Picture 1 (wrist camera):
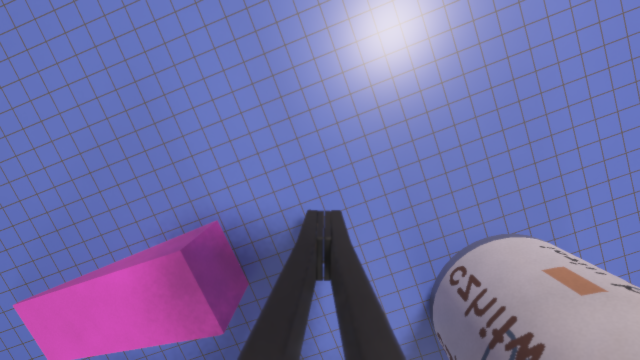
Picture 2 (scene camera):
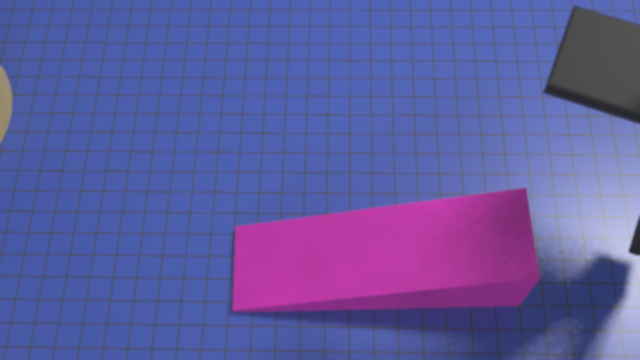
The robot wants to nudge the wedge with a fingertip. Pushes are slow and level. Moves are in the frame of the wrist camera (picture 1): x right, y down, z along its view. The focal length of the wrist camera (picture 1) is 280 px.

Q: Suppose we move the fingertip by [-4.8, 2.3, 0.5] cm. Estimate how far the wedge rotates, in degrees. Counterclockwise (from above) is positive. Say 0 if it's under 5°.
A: 0

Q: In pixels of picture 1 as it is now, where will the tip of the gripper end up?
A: [209, 283]

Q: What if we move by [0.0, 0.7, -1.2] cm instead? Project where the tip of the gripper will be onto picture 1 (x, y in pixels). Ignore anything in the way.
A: [324, 255]
